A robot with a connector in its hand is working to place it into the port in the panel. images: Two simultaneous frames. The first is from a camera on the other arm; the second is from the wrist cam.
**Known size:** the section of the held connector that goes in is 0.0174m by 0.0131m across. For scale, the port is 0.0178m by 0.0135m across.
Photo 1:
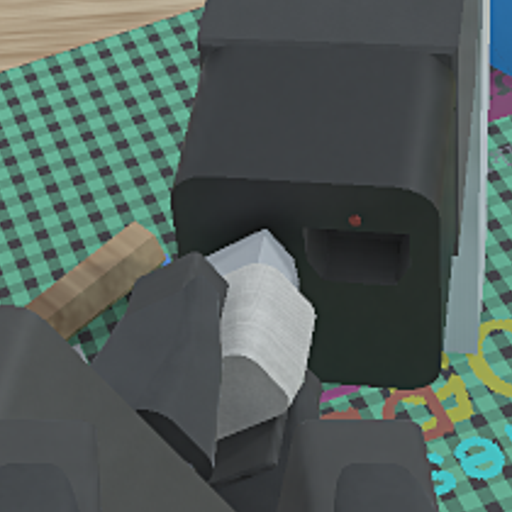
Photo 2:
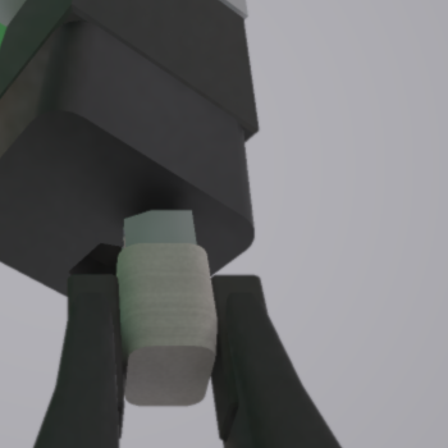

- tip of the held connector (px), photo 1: (248, 271)
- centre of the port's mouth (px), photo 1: (357, 257)
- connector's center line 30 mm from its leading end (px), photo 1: (220, 393)
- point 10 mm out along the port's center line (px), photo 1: (350, 301)
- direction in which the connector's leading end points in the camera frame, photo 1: [0.26, -0.61, 0.75]
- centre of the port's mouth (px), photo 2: (108, 271)
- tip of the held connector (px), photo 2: (154, 237)
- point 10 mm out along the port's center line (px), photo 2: (105, 306)
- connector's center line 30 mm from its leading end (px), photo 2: (167, 371)
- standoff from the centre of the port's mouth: 3.8 mm
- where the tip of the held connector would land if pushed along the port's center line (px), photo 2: (155, 224)
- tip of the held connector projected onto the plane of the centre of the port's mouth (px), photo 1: (252, 255)
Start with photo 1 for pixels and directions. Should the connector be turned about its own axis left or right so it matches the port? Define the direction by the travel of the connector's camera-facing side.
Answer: right
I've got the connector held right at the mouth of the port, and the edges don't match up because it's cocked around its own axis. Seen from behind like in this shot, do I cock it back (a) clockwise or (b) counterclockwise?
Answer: a
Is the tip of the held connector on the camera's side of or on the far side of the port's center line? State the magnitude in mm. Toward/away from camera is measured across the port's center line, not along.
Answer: far side, 4.3 mm
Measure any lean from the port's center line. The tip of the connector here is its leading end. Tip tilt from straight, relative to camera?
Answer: 7° away from the camera.
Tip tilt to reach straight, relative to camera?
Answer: 7° toward the camera.
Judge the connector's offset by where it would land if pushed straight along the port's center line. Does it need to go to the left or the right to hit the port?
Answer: right
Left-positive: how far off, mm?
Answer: 17.8 mm
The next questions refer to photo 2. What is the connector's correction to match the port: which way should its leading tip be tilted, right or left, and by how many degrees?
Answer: Right, 6 degrees
